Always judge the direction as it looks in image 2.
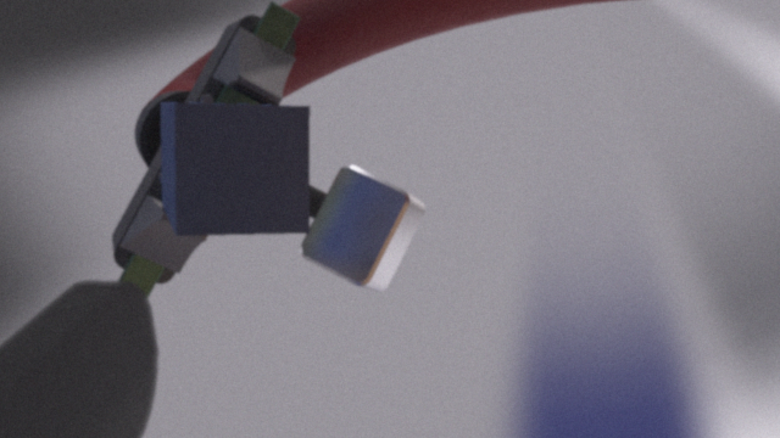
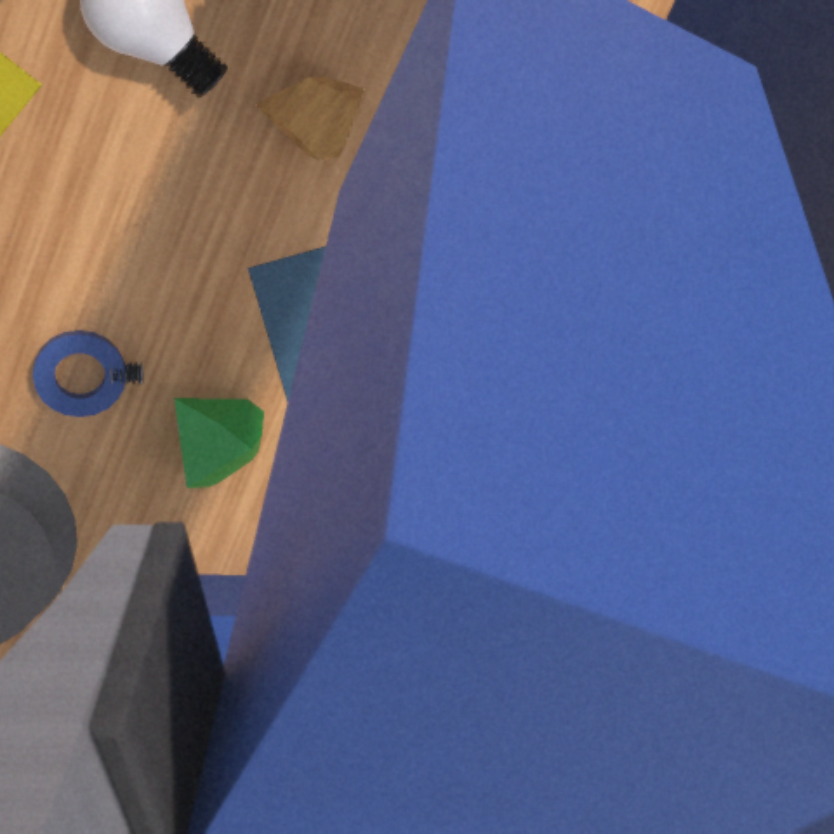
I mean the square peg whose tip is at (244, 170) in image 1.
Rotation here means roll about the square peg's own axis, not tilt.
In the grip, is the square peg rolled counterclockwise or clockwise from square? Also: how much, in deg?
Clockwise, 28 deg

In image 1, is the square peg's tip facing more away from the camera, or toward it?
Toward

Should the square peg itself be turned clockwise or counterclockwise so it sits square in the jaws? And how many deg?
Counterclockwise, 28 deg
